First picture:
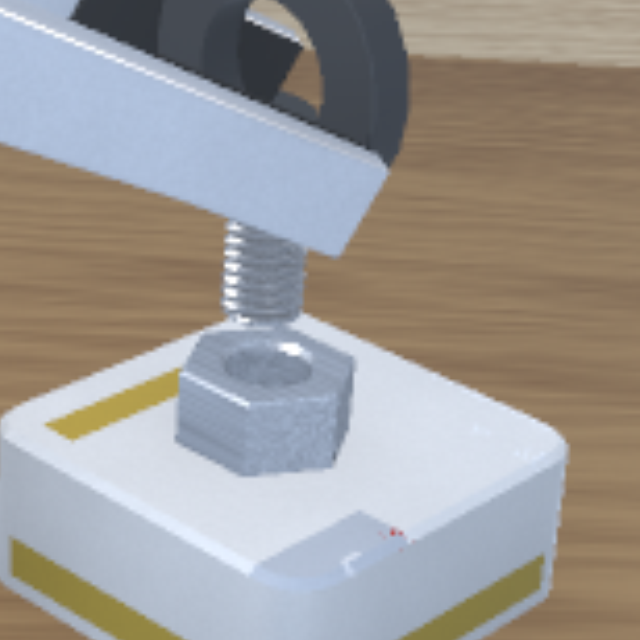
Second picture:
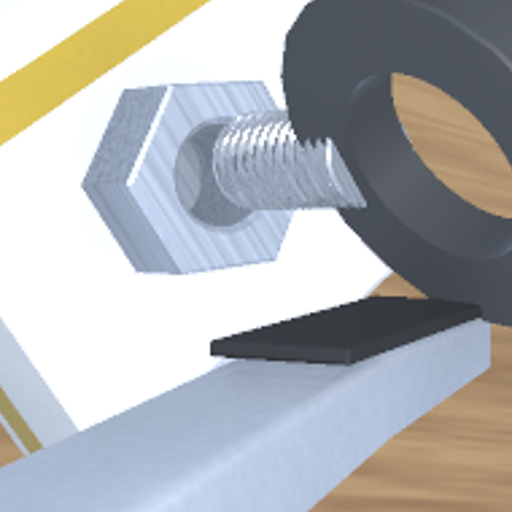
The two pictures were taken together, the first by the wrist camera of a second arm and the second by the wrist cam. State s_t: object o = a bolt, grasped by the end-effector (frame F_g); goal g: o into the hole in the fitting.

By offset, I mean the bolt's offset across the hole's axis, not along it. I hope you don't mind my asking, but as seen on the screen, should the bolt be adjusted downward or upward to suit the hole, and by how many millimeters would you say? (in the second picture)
Downward, 1 mm

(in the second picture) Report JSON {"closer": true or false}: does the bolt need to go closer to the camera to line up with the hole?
{"closer": false}
